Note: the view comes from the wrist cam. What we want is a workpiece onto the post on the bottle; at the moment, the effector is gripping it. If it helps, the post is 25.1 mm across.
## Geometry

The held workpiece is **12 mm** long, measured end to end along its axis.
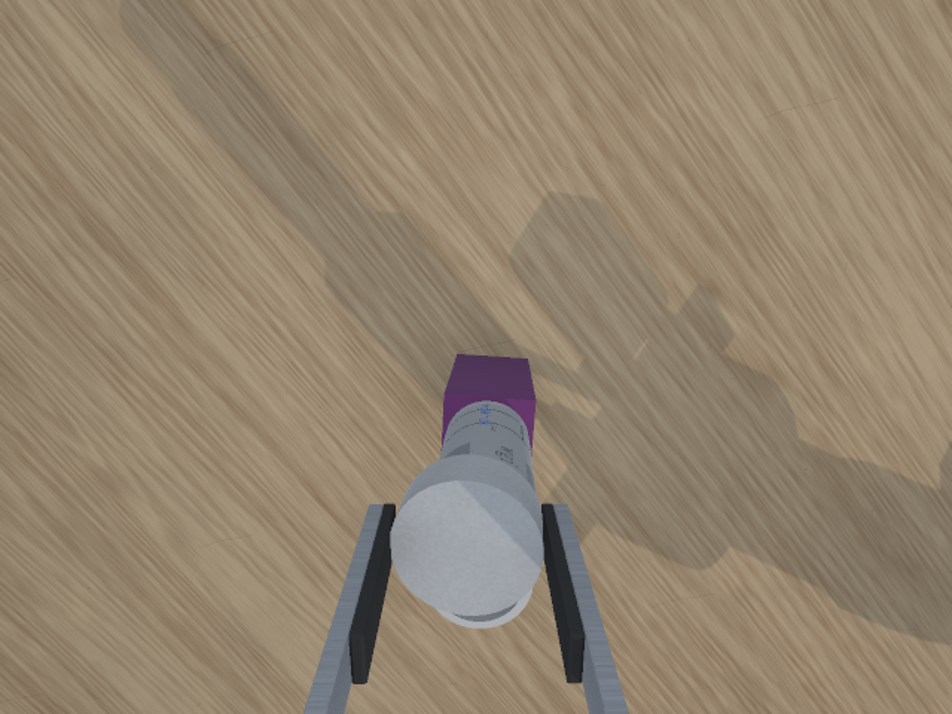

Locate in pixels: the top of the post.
(478,582)
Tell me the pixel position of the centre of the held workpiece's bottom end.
(471,518)
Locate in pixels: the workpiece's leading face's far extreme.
(467,578)
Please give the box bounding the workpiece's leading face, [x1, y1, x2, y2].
[402, 453, 542, 578]
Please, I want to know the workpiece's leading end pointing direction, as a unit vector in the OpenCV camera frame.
[0.10, -0.27, 0.96]
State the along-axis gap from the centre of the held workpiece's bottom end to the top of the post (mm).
5 mm
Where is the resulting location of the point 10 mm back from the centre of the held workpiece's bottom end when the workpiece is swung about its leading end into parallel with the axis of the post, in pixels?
(469,543)
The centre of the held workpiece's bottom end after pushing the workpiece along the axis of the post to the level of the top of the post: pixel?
(472,506)
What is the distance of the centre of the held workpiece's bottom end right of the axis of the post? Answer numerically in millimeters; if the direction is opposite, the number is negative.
-2
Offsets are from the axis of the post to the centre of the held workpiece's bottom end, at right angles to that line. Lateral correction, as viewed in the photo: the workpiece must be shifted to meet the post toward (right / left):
Right
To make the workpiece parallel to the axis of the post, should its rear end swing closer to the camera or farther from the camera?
closer
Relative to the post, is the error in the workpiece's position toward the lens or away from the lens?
Toward the lens
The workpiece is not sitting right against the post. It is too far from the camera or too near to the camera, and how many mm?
Too near to the camera, by 19 mm.
